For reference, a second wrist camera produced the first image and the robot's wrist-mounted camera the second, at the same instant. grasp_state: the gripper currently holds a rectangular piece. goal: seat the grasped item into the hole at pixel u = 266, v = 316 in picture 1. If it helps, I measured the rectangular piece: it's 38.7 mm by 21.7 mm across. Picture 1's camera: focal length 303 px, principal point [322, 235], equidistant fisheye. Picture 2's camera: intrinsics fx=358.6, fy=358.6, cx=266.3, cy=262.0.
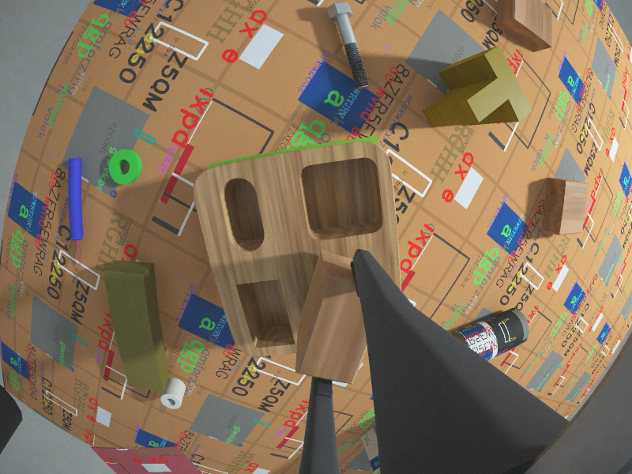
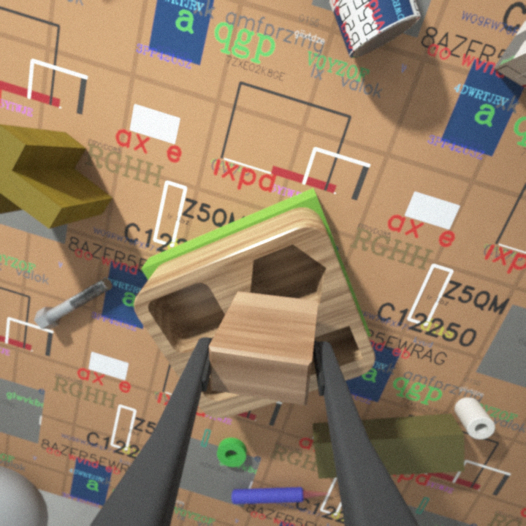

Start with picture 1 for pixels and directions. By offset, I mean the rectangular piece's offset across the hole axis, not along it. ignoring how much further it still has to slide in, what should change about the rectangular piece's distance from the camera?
make it farther

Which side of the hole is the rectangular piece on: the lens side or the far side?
the lens side

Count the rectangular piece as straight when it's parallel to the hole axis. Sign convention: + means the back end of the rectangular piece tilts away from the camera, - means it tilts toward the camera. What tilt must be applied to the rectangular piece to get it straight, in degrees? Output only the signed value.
+9

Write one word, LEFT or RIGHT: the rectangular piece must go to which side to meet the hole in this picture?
LEFT

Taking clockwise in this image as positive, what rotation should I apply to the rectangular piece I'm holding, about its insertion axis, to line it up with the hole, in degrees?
-26°

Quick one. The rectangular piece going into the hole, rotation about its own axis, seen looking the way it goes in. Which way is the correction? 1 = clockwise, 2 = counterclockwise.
2
